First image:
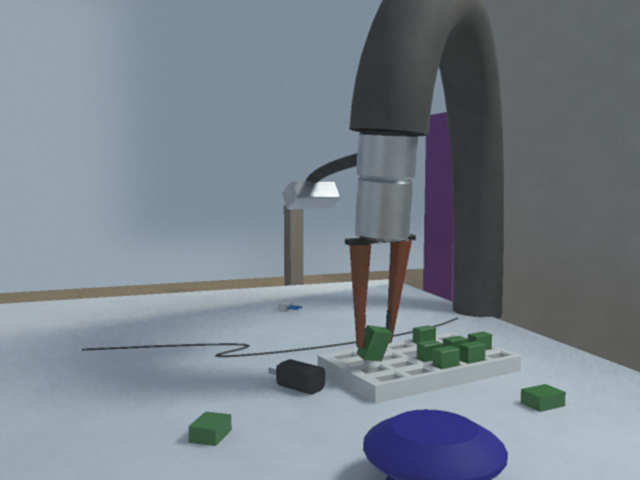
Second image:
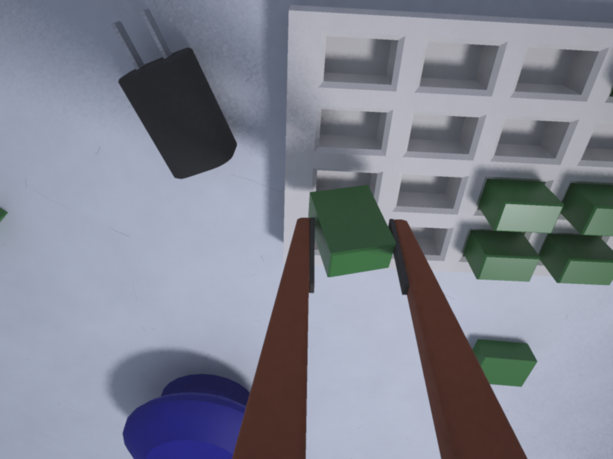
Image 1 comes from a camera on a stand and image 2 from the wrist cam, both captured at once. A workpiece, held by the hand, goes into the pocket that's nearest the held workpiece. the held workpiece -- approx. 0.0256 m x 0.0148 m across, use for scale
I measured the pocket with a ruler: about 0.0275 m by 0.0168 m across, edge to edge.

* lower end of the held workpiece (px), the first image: (368, 357)
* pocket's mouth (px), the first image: (373, 368)
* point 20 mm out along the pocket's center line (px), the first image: (373, 350)
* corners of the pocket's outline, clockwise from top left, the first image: (358, 368), (379, 364), (388, 368), (366, 373)
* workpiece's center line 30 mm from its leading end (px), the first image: (378, 333)
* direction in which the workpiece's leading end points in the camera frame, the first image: [-0.33, 0.93, 0.19]
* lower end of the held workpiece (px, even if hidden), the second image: (337, 199)
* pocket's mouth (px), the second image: (345, 190)
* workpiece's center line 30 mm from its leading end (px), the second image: (357, 252)
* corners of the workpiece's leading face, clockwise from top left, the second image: (310, 192), (365, 185), (361, 207), (309, 214)
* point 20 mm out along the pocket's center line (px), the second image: (348, 212)
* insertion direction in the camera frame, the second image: [0.01, -0.55, 0.83]
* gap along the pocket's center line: 12.4 mm
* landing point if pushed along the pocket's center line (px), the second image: (335, 186)
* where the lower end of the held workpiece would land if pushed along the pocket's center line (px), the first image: (368, 369)
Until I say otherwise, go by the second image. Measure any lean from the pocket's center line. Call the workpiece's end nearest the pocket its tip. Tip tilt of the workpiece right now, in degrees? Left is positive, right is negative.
+11°
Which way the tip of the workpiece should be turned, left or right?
It should be turned to the right.
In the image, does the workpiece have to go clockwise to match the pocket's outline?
Yes.
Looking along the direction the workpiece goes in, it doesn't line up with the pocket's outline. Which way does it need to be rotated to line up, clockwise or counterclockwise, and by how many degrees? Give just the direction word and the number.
clockwise 2
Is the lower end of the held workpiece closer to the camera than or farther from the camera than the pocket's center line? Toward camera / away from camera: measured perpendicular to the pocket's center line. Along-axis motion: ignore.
closer
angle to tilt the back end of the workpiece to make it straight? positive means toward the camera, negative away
+16°
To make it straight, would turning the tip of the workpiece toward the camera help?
No
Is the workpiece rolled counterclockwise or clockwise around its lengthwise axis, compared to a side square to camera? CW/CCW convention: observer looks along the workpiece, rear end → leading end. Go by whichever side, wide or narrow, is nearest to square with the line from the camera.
clockwise
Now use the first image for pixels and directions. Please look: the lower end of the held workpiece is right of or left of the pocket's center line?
left
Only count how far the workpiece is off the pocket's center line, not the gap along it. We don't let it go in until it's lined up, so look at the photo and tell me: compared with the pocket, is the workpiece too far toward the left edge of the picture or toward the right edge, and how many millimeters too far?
Toward the left edge, 4.8 mm
